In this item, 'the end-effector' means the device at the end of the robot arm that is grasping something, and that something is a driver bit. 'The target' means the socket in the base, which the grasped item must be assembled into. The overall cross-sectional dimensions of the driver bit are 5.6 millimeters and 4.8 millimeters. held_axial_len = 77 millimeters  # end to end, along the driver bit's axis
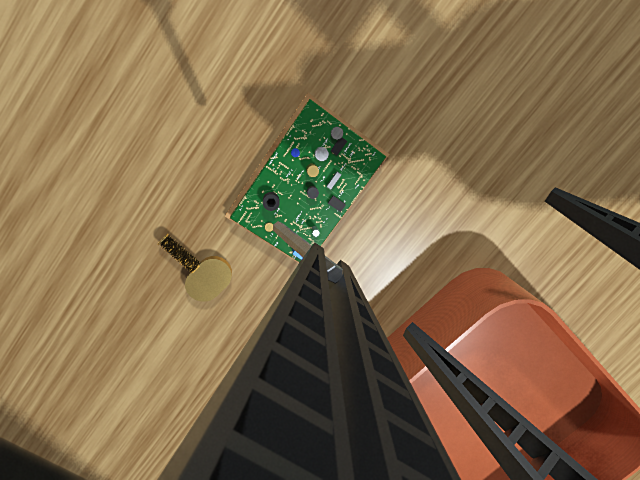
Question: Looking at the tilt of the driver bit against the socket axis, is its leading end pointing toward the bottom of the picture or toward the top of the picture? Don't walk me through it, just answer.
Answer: Down

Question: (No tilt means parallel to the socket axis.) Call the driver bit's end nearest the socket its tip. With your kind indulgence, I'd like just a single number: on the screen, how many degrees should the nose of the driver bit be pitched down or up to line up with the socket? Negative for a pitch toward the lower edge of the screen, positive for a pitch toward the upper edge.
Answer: +5°
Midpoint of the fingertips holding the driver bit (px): [325, 262]
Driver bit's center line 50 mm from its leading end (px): [309, 253]
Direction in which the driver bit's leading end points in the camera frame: [-0.29, -0.21, 0.93]

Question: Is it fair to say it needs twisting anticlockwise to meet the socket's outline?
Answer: Yes

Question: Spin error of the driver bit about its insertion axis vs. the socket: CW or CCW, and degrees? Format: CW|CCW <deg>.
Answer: CW 24

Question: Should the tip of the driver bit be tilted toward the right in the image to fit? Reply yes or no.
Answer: yes

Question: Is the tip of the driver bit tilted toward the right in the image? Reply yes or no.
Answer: no
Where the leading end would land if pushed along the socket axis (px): [275, 196]

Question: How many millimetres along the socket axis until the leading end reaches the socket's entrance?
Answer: Unclear from nearly end-on: about 59 to 86 mm. A side view would settle it.
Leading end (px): [278, 227]

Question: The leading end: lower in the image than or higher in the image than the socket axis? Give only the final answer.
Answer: Higher
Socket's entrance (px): [271, 202]
